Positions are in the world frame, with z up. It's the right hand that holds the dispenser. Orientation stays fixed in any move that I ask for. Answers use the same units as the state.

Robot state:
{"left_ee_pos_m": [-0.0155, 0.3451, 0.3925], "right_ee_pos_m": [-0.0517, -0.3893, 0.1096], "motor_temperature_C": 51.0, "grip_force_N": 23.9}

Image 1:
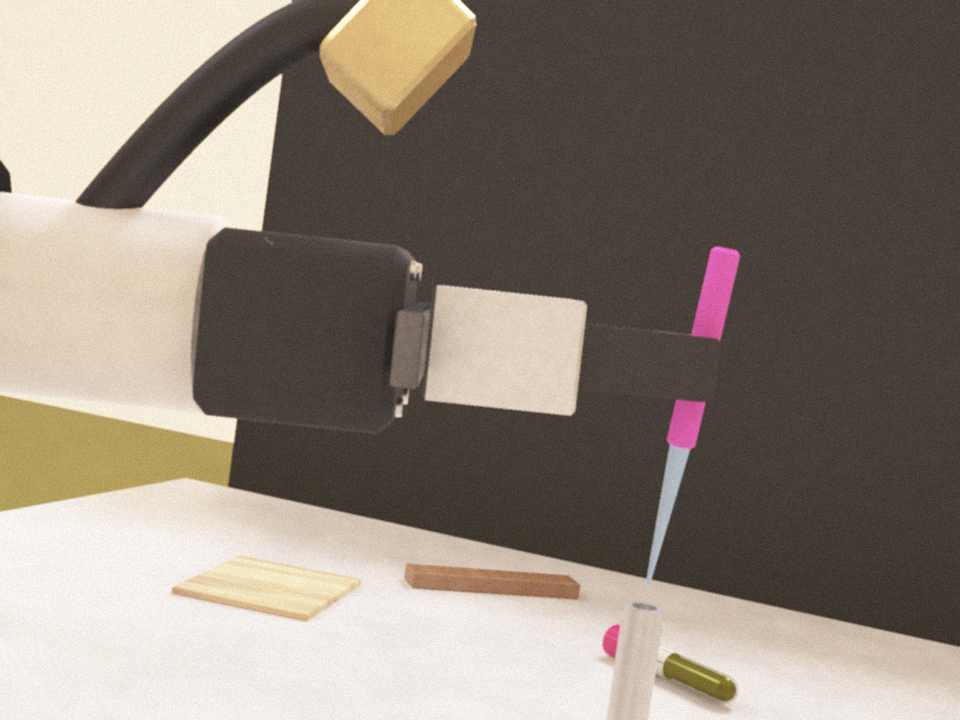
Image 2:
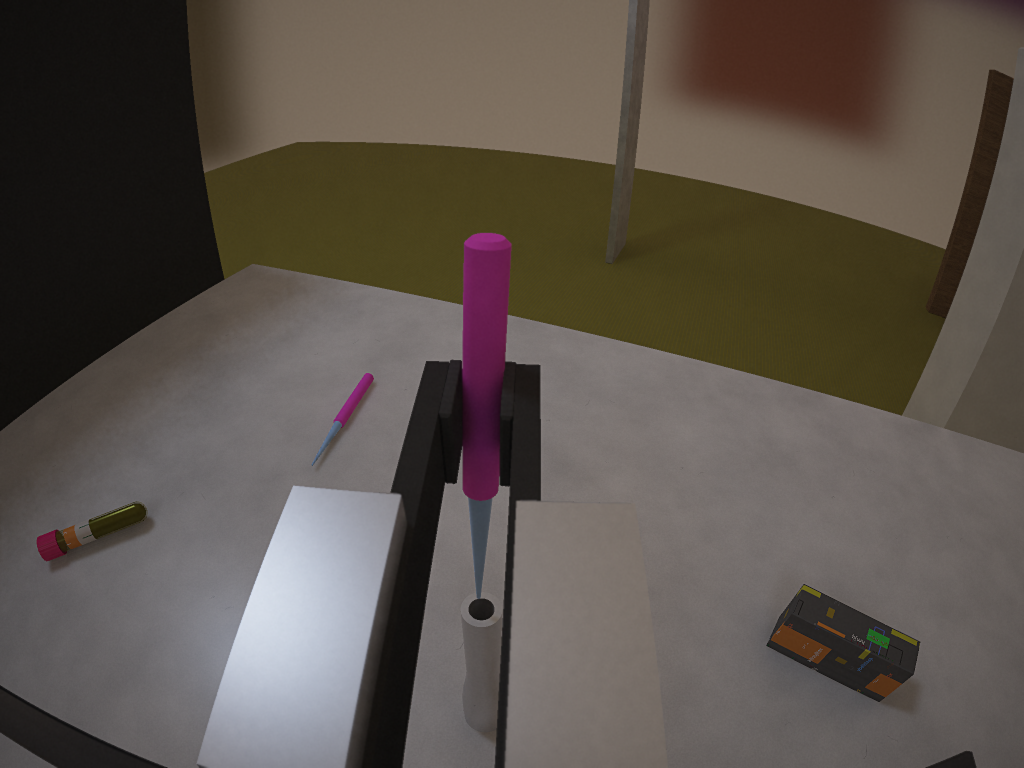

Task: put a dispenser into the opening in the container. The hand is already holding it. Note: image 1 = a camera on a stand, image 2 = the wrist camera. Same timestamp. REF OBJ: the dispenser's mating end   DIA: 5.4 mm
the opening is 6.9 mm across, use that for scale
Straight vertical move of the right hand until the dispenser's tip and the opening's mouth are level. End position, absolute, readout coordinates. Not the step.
[-0.0517, -0.3893, 0.1034]
